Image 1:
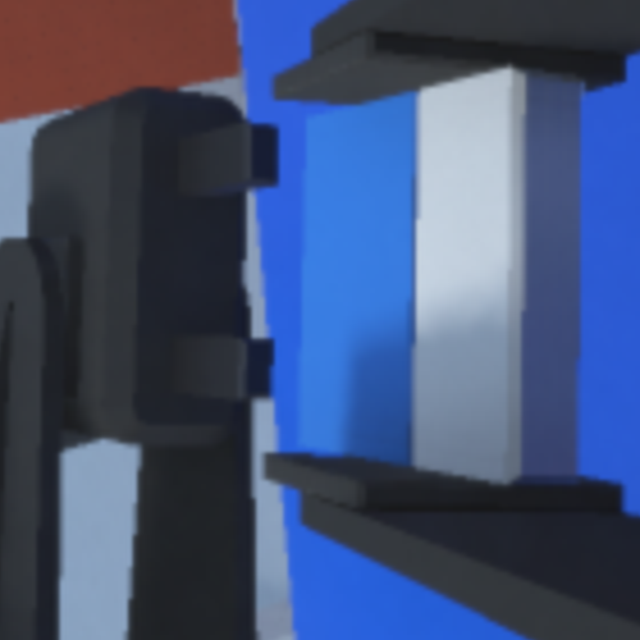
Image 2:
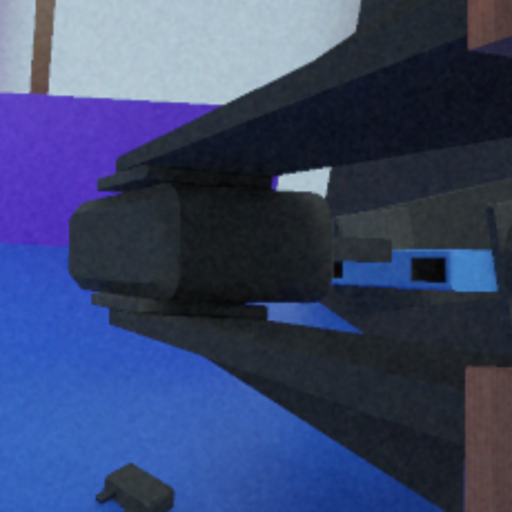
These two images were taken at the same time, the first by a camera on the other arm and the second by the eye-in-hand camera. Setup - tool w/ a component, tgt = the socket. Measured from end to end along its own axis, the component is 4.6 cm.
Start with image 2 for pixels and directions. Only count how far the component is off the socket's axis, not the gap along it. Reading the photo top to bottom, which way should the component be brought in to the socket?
Toward the bottom
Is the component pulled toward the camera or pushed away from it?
pushed
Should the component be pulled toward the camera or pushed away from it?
pulled
